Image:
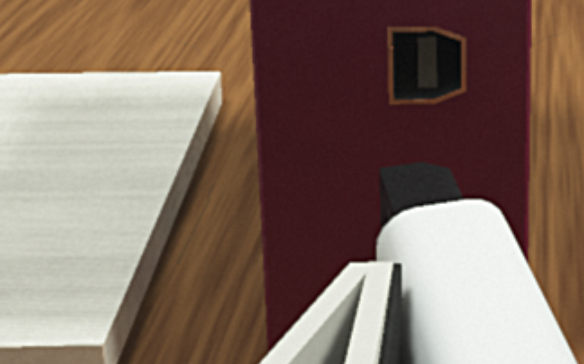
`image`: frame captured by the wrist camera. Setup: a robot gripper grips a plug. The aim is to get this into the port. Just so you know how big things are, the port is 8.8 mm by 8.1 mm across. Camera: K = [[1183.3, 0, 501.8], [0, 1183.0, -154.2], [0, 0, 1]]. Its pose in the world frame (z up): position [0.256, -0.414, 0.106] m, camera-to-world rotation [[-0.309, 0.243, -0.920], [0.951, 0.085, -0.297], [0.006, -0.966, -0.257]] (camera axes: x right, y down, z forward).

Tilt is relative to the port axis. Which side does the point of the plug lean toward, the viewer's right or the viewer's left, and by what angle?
The viewer's left, 13°
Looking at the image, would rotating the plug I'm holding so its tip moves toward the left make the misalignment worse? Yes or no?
Yes
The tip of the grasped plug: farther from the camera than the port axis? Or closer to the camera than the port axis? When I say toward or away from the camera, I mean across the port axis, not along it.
farther
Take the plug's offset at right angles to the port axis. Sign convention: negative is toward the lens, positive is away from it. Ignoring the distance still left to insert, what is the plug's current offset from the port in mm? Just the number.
5.4
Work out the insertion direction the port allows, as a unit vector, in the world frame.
[-0.93, -0.36, 0.00]
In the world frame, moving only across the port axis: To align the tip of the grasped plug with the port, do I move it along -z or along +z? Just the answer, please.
+z
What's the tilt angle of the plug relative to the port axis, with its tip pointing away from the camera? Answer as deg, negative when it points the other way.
0
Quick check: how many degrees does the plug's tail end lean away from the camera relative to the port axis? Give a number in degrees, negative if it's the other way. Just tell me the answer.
0
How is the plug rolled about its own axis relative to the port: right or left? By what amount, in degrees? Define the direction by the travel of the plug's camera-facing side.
0 deg
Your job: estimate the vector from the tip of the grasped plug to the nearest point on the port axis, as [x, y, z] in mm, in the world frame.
[-0.4, 1.1, 5.4]
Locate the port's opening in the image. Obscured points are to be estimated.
(427, 65)
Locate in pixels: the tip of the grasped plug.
(414, 196)
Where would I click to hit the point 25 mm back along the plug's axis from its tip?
(476, 356)
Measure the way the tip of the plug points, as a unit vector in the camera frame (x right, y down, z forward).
[-0.27, -0.26, 0.93]
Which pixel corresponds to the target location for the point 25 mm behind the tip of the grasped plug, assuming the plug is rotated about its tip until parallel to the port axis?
(409, 361)
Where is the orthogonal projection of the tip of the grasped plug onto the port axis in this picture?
(425, 149)
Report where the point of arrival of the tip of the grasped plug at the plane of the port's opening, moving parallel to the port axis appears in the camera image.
(417, 107)
